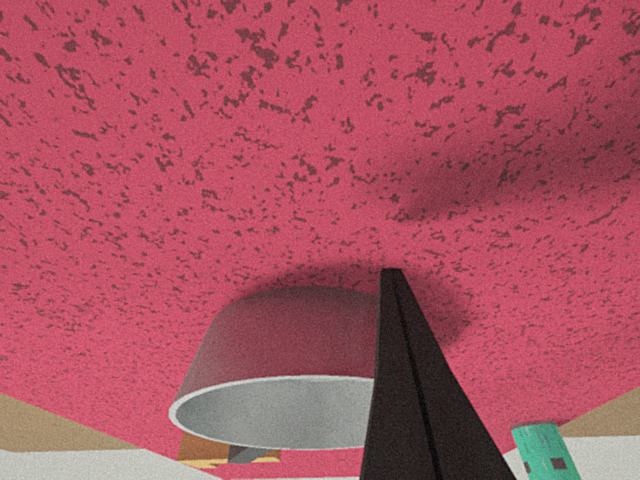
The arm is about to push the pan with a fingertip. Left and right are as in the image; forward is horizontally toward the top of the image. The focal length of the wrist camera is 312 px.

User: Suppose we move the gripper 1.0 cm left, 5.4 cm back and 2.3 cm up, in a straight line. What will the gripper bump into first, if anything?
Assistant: The pan

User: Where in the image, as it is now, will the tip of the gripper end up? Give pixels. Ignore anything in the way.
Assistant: (356, 383)

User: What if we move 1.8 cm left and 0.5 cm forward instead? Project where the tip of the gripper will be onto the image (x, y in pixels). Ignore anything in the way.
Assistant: (344, 263)

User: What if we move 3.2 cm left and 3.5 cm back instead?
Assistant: (309, 317)

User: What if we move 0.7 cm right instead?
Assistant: (407, 272)

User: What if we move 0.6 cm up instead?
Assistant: (392, 283)
